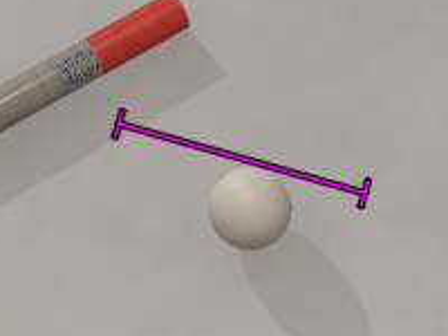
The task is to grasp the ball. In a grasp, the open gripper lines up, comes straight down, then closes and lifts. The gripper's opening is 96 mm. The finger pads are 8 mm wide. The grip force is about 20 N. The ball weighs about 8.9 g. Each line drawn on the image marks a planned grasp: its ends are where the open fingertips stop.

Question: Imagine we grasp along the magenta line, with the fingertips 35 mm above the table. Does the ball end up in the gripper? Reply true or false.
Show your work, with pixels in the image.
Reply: Open fingertips: (118, 123) and (364, 193)
Way in: clear.
Between the pads: nothing. They close 5 mm short of it.
Answer: false
